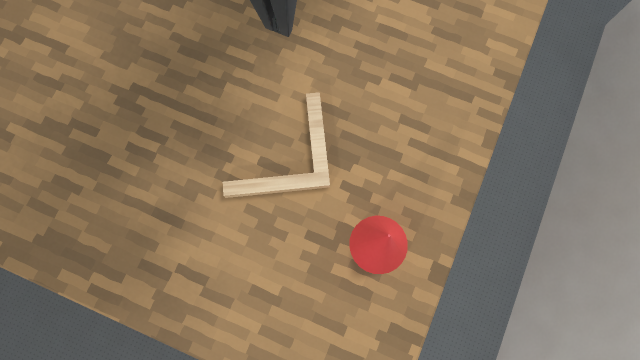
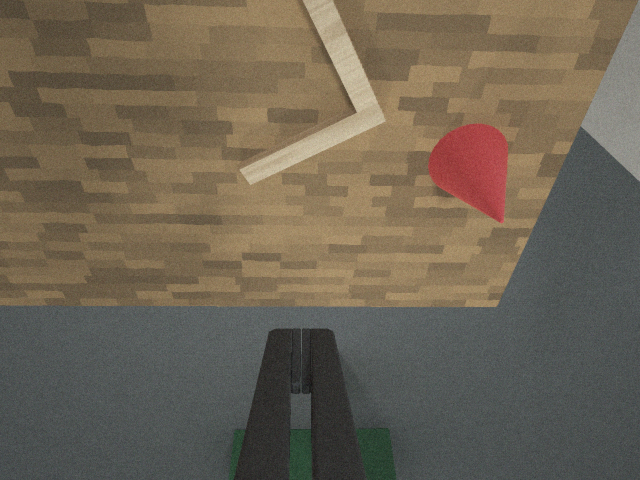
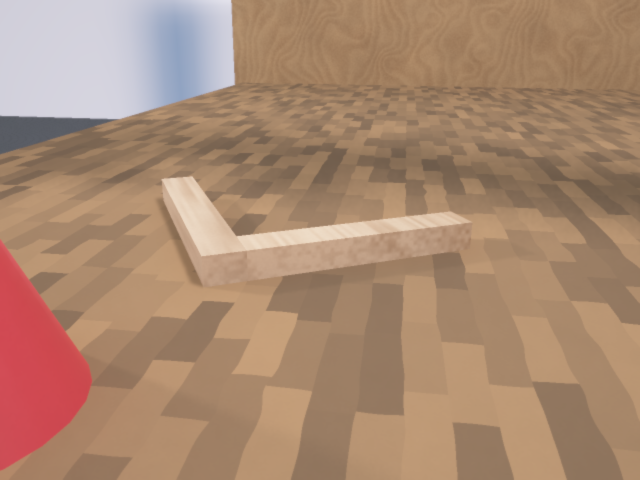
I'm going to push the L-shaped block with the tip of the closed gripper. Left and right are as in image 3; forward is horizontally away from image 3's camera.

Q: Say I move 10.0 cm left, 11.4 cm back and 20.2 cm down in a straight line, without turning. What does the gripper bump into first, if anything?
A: The cone
